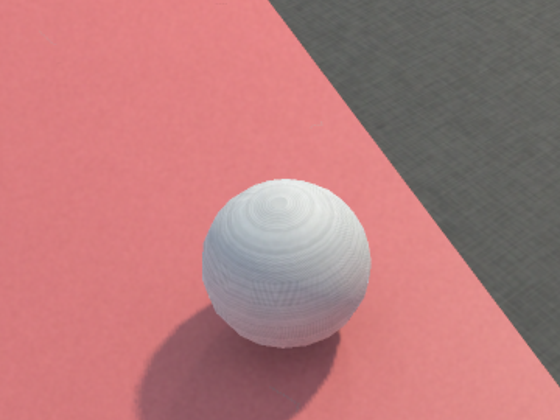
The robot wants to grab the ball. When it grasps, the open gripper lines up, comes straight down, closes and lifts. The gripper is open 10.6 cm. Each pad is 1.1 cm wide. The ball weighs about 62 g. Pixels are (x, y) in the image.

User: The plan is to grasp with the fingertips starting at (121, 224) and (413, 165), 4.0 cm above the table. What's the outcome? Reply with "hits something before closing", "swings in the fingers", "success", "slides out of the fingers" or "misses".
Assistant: slides out of the fingers
